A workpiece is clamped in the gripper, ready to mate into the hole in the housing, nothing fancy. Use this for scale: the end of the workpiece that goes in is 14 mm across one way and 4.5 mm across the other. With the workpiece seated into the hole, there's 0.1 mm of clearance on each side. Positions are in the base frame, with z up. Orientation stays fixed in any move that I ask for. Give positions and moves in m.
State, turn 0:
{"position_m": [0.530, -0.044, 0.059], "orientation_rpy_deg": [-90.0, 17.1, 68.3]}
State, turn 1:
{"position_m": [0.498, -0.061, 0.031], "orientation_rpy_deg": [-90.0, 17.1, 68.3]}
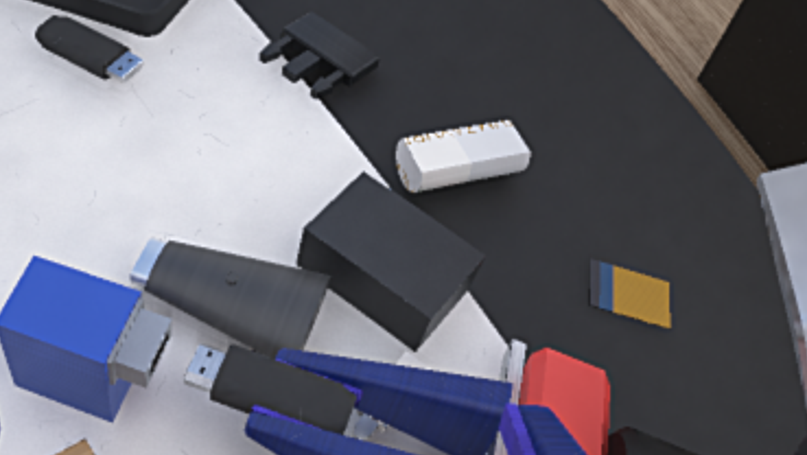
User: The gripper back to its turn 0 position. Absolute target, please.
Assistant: [0.530, -0.044, 0.059]
